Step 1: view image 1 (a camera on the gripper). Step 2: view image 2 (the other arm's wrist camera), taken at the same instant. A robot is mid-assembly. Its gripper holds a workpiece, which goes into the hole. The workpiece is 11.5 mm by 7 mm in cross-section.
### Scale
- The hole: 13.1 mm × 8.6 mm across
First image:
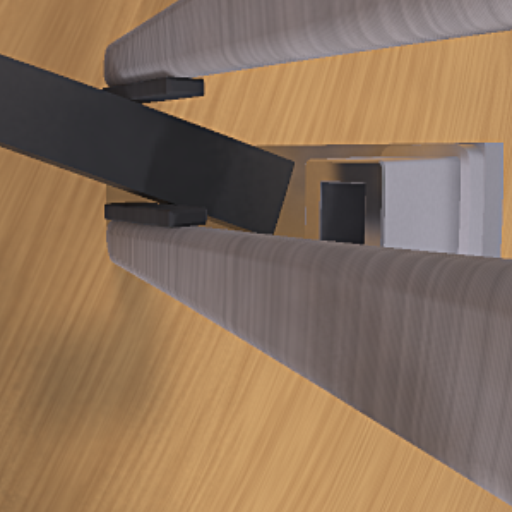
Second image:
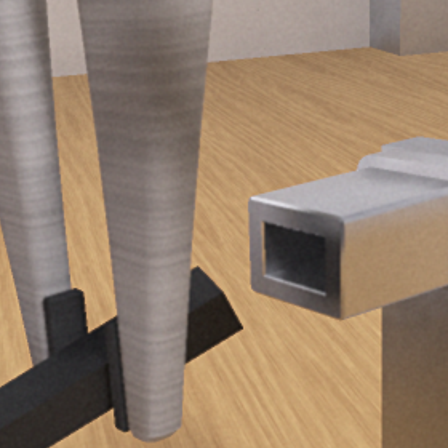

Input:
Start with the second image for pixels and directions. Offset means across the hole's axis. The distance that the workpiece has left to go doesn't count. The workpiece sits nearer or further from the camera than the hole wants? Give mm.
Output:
Further, 5.8 mm.

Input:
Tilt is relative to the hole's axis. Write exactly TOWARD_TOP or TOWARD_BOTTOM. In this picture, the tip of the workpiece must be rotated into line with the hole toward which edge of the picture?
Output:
TOWARD_BOTTOM

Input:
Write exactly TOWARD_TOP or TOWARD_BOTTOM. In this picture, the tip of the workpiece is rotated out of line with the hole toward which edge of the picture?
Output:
TOWARD_TOP

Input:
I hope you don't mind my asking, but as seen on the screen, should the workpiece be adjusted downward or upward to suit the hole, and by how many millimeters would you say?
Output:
Upward, 2.6 mm

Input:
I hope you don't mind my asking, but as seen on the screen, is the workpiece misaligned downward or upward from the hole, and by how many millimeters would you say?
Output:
Downward, 2.6 mm

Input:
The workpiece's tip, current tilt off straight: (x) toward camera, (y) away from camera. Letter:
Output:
x

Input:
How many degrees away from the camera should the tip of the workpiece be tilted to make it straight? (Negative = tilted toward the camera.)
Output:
30°

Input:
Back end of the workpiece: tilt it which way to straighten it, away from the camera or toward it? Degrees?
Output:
Toward the camera, 30°
